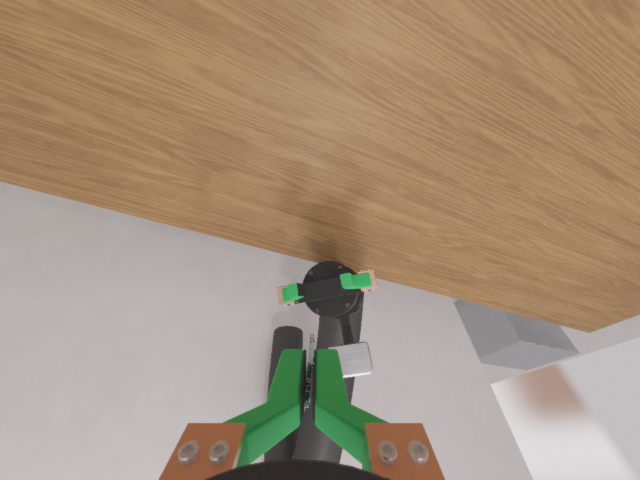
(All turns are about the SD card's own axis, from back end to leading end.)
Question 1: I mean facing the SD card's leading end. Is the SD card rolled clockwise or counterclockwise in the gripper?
Counterclockwise
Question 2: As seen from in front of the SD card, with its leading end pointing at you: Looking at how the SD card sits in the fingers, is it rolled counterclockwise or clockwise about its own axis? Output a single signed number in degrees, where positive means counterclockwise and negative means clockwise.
6
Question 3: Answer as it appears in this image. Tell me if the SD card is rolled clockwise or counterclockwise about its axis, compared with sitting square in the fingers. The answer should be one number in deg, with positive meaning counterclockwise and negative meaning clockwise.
-6
